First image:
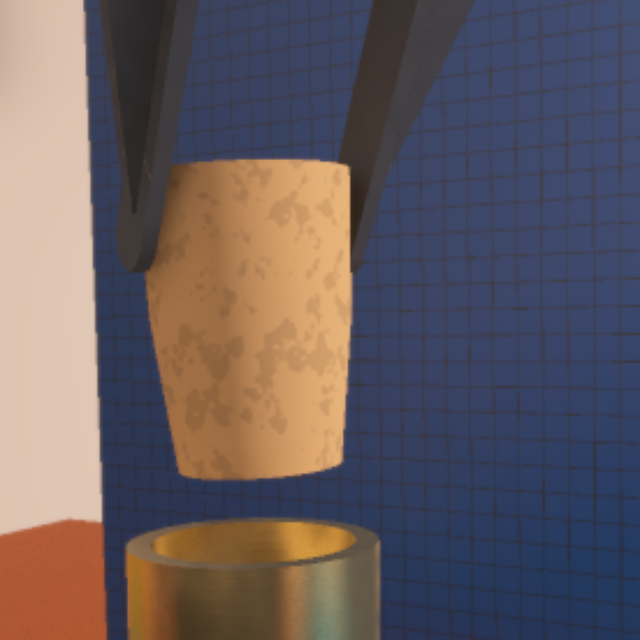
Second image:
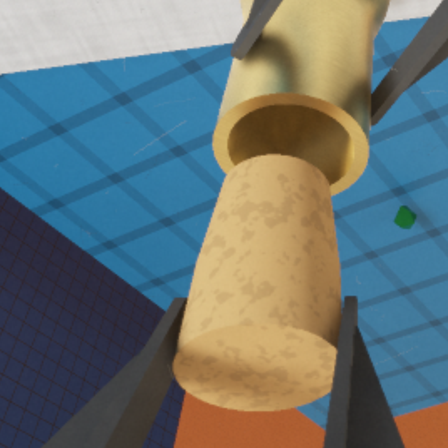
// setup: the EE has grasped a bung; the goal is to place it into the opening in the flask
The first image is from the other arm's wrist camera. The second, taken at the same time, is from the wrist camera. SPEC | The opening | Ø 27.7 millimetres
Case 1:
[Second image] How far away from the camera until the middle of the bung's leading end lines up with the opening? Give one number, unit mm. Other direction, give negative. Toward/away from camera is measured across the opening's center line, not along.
-2

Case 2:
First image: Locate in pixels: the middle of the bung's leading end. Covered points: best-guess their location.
(261, 465)

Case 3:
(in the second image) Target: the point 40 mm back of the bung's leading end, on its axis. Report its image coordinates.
(259, 370)

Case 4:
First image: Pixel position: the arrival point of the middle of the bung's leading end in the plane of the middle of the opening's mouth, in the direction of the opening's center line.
(261, 536)

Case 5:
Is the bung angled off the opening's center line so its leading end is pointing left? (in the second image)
Yes

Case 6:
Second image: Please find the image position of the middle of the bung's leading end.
(276, 191)

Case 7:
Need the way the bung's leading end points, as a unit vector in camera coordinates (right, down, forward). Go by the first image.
[0.05, 0.99, 0.09]

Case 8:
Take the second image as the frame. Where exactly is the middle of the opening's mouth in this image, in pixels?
(291, 150)

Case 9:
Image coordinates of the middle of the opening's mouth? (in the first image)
(254, 540)

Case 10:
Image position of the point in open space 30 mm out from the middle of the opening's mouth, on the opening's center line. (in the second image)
(273, 265)

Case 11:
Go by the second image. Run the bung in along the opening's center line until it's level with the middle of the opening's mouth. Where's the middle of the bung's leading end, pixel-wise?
(282, 157)

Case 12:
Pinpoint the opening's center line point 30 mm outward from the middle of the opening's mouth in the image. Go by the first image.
(251, 320)

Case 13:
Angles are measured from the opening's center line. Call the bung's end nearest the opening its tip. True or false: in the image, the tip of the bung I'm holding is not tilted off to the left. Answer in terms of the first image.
True

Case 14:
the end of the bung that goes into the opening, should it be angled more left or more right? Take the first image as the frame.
left
